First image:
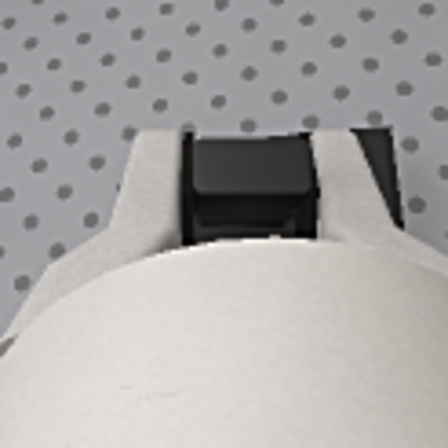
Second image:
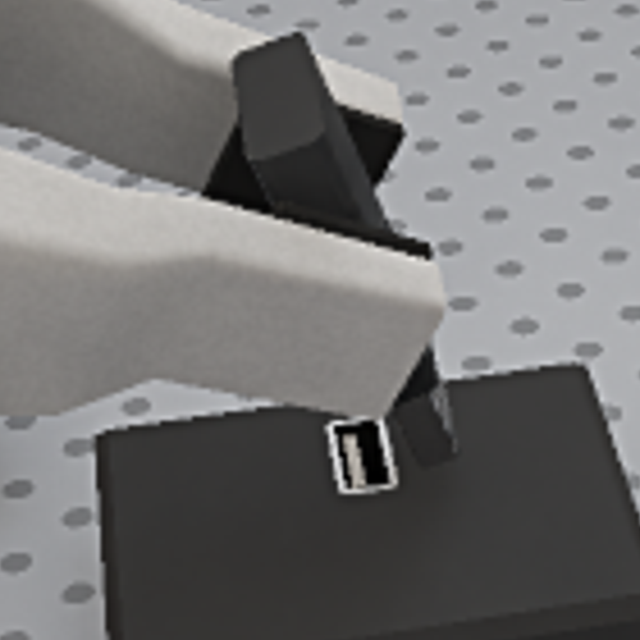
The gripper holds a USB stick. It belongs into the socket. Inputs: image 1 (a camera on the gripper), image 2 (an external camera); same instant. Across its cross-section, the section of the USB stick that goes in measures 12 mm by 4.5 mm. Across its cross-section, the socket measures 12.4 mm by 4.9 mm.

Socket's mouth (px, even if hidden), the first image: [235, 263]
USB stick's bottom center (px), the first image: [239, 217]
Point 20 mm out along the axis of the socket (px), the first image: [218, 222]
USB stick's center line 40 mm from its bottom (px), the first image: [249, 175]
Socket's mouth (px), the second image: [361, 454]
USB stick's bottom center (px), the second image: [432, 425]
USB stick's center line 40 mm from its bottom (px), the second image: [302, 150]
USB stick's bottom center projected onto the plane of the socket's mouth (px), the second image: [435, 451]
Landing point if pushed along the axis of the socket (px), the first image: [242, 223]
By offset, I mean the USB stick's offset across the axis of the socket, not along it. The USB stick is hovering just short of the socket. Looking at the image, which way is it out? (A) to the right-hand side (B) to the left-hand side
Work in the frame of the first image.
A
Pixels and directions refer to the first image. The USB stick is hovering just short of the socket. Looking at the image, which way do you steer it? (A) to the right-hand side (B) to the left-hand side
B
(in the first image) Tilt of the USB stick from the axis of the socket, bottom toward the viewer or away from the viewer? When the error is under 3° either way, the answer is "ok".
Away
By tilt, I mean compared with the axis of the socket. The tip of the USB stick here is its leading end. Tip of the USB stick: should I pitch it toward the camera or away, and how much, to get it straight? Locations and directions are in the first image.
Toward, 17°
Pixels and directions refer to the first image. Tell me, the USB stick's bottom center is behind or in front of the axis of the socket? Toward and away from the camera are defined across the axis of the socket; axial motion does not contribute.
Behind
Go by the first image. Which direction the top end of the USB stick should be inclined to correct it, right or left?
It should be inclined to the left.
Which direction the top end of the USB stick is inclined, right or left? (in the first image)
It is inclined to the right.
